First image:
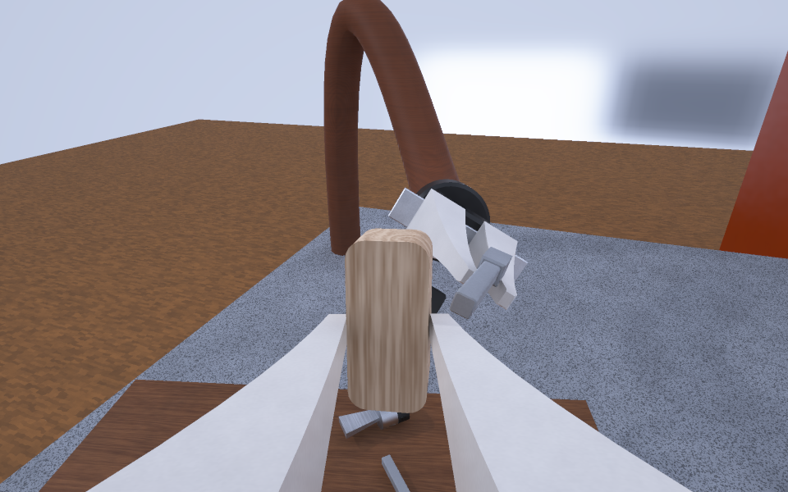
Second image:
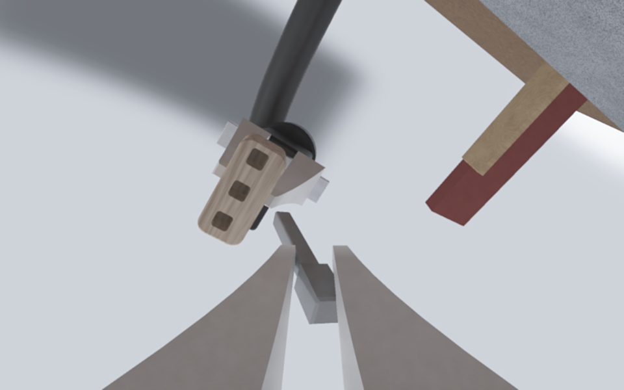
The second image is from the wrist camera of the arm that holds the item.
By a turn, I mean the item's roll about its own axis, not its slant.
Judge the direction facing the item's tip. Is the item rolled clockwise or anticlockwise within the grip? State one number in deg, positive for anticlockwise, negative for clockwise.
+14
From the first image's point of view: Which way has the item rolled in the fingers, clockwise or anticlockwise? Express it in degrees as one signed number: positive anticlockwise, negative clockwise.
+14
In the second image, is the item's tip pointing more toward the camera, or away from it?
Away
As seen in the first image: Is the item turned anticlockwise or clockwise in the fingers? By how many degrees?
Anticlockwise, 14°
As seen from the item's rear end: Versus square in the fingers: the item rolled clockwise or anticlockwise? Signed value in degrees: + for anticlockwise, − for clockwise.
-14
